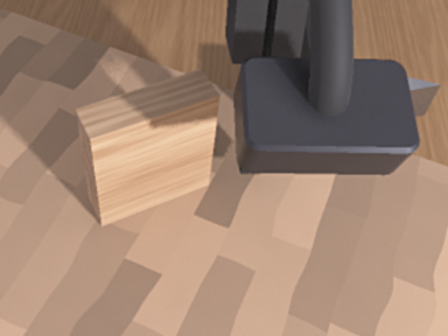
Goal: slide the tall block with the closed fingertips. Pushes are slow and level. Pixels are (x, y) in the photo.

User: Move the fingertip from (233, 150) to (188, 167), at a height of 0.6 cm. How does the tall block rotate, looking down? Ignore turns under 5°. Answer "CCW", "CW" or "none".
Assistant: none
